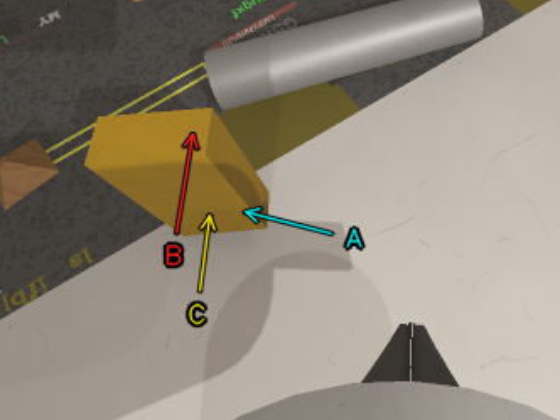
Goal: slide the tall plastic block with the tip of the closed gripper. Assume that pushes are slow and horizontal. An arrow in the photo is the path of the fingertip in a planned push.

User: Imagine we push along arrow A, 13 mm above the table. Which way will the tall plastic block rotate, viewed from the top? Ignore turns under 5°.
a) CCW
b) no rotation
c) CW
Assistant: b
